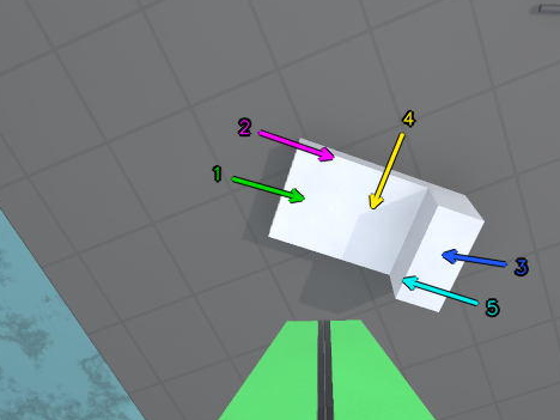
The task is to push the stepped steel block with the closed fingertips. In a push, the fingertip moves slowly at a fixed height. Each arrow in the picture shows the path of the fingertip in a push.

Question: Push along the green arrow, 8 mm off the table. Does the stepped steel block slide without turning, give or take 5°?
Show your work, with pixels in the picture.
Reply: The push goes from [233, 179] to [301, 198].
In the picture, it goes mostly right.
The center of mass is at [391, 228]. Projected to the push's height, it's at [390, 224].
The push's line passes through the center of mass.
Pushing right, through the center of mass, slides it with almost no turn.
Answer: Yes.
